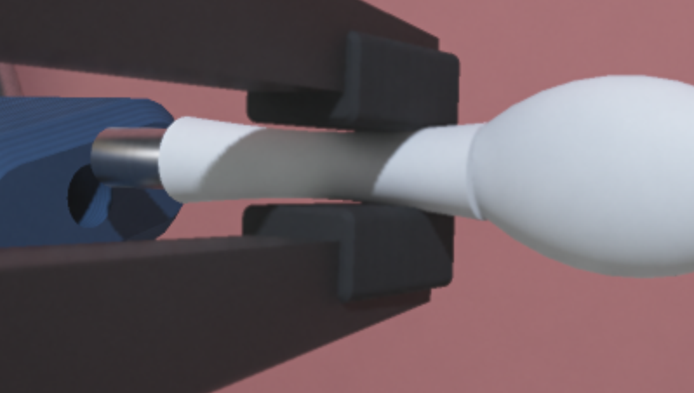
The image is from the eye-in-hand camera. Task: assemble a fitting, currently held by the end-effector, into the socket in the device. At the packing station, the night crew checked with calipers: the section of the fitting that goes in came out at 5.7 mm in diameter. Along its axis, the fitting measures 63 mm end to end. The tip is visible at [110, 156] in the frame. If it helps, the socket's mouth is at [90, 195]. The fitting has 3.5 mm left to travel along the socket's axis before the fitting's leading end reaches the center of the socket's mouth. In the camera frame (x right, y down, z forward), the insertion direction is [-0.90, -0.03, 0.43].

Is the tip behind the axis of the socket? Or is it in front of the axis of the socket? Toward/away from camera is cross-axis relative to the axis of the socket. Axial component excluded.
in front
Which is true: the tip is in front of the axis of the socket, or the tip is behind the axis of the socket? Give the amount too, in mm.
1.5 mm in front
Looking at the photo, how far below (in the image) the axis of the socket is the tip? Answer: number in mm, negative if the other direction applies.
-3.8
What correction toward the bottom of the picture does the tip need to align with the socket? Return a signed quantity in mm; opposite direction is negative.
3.8
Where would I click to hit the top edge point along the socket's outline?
[92, 163]
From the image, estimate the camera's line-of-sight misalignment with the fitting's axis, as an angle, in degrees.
48
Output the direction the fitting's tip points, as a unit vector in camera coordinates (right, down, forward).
[-0.90, -0.03, 0.43]
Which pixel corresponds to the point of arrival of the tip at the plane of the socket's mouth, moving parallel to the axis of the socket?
[82, 155]
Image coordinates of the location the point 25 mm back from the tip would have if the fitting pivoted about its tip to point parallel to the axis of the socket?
[336, 165]
